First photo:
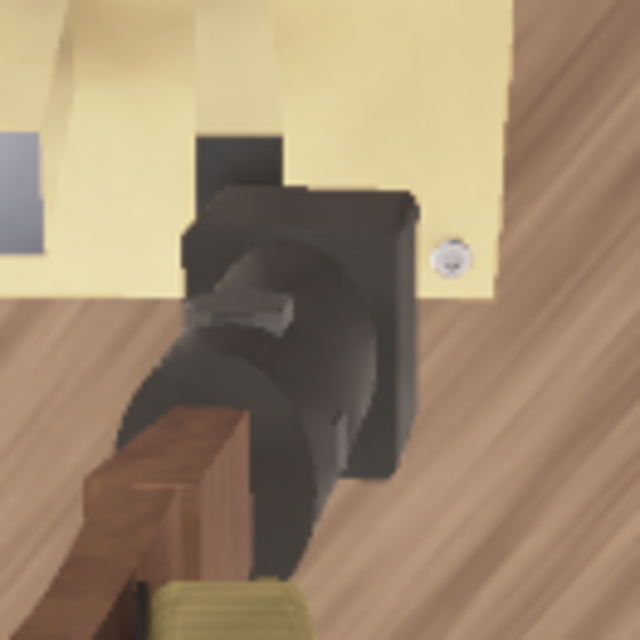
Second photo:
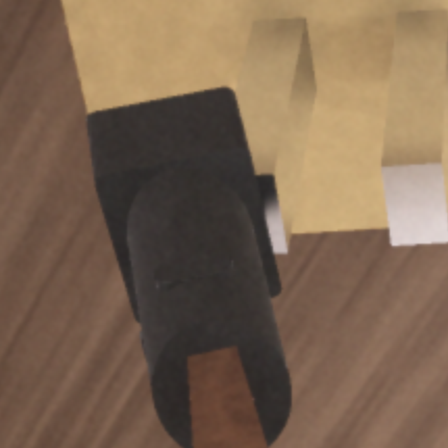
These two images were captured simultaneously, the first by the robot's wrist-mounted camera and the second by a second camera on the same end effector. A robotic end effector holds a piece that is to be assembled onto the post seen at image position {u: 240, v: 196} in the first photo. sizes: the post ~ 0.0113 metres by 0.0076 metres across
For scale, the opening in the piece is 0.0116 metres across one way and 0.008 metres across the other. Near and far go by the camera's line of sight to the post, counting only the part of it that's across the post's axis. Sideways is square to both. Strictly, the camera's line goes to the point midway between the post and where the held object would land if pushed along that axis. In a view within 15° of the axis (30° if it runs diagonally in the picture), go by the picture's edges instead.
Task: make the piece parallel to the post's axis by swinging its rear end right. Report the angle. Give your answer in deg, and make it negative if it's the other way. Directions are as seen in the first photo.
12
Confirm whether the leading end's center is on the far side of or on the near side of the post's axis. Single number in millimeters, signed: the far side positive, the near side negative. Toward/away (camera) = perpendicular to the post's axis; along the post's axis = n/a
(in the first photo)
9.2
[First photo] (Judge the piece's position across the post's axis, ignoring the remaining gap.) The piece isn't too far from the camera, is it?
Yes, it is.
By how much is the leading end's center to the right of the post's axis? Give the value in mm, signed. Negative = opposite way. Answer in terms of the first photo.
6.0
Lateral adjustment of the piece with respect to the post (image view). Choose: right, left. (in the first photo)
Left
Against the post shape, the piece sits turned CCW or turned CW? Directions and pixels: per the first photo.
CCW
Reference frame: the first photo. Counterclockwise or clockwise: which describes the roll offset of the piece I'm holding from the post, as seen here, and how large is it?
Counterclockwise, 2°.
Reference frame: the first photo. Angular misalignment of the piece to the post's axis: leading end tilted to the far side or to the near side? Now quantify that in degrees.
Far side, 7 degrees
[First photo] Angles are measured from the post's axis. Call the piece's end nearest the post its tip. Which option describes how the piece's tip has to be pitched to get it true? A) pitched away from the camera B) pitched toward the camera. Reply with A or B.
B
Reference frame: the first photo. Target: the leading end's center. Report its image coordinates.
[319, 305]
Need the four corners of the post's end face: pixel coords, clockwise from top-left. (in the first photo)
[195, 133], [284, 134], [282, 256], [196, 256]
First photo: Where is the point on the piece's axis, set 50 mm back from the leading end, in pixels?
[195, 517]
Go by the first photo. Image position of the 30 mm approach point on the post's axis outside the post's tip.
[247, 332]
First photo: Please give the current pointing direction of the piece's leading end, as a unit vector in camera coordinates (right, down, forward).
[0.13, -0.38, 0.92]
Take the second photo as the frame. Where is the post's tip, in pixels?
[250, 215]
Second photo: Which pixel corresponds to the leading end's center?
[178, 173]
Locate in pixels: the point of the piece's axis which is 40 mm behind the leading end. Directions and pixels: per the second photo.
[218, 369]
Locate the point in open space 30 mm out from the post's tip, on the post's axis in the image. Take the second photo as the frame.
[223, 341]
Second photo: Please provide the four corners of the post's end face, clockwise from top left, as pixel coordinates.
[212, 177], [274, 173], [287, 252], [227, 256]
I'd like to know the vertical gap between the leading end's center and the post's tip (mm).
4.2 mm
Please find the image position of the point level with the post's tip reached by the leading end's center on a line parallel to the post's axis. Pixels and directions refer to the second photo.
[183, 157]
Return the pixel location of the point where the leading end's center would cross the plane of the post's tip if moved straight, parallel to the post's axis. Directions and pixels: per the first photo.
[317, 287]
